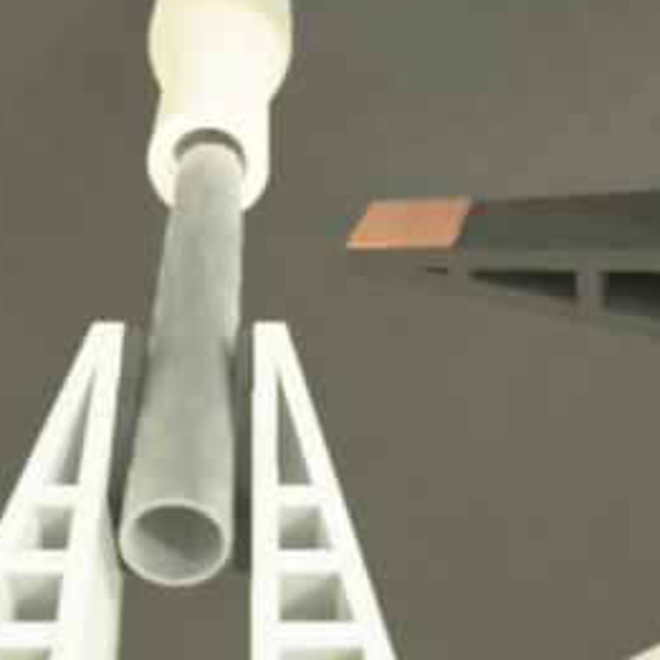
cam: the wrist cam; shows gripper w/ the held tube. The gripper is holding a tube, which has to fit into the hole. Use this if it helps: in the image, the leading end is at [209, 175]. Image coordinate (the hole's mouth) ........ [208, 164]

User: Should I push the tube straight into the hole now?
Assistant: Yes. It's lined up and straight, so guide it straight in.
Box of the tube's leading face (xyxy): [176, 143, 243, 206]
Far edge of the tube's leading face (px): [206, 206]
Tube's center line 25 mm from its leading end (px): [202, 251]
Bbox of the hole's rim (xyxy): [168, 126, 248, 202]
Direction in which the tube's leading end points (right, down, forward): [0.00, -0.55, 0.84]
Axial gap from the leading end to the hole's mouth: 4.5 mm
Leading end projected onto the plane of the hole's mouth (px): [210, 163]
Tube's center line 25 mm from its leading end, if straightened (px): [202, 251]
